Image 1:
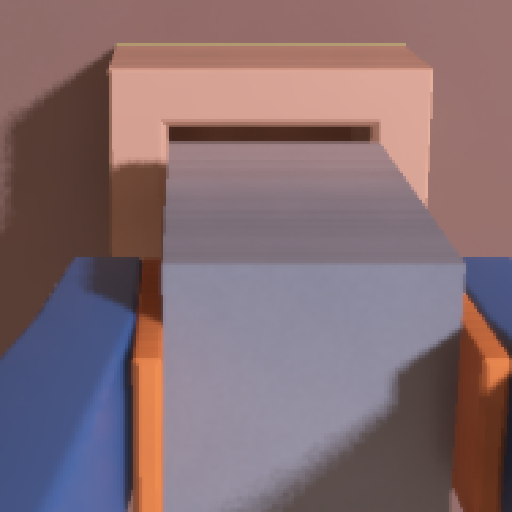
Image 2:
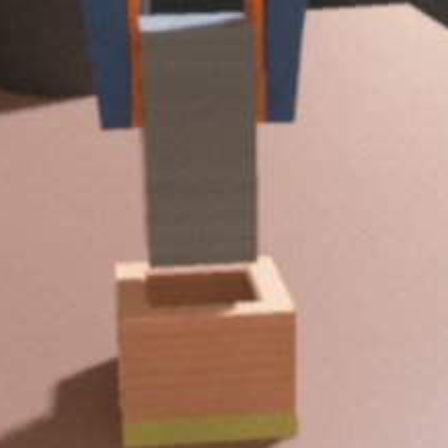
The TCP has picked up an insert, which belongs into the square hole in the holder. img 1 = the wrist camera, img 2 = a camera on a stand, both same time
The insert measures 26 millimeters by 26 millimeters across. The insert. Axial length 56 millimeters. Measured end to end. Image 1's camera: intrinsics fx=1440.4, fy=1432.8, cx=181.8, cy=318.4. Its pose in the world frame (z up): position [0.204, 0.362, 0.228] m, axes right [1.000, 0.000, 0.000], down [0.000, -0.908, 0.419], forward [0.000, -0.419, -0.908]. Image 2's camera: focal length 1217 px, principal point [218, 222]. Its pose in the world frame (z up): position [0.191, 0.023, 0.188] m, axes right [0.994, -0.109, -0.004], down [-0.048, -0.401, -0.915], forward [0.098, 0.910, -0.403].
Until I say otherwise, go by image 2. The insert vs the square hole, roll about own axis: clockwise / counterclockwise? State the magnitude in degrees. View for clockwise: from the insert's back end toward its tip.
0.0°
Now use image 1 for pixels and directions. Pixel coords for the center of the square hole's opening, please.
[268, 227]
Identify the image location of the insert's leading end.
[272, 244]
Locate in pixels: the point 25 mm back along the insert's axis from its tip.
[285, 302]
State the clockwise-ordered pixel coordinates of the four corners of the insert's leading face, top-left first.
[168, 142], [380, 142], [371, 341], [169, 341]
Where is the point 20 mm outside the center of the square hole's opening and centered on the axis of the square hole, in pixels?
[277, 266]
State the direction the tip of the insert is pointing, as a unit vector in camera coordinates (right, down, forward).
[0.00, -0.30, 0.95]
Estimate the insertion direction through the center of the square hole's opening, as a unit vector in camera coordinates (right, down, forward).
[0.00, -0.30, 0.96]
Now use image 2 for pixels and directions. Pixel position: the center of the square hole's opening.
[199, 285]
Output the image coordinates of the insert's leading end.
[198, 249]
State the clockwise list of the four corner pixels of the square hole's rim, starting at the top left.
[144, 271], [245, 266], [259, 300], [149, 306]
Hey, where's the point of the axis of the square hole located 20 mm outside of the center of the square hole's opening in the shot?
[197, 208]
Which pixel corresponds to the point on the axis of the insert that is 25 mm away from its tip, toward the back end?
[196, 151]
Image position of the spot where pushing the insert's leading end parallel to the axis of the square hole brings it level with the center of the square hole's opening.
[199, 285]
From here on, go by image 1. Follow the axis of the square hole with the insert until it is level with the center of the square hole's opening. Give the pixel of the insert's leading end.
[268, 226]
